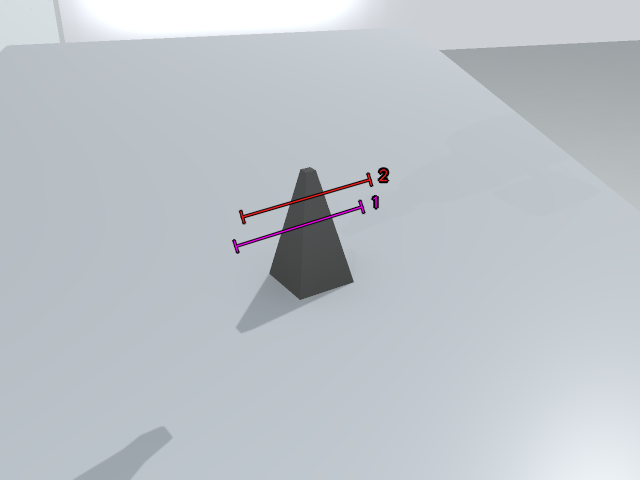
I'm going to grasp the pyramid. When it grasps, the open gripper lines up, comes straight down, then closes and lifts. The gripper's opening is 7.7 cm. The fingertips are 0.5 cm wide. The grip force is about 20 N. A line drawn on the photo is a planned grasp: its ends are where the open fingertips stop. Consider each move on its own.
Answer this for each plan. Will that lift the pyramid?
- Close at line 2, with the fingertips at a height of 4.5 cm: Yes
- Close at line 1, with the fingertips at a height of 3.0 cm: Yes
